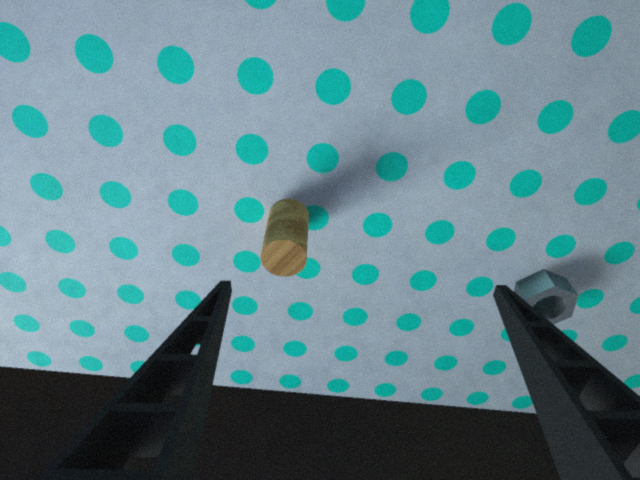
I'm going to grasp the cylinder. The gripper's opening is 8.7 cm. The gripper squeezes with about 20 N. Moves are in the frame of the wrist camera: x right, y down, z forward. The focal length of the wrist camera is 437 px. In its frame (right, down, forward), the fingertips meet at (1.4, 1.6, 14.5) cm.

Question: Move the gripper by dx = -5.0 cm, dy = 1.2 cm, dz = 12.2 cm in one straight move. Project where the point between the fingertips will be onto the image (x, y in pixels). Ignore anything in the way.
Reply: (261, 285)

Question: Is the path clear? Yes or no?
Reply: Yes
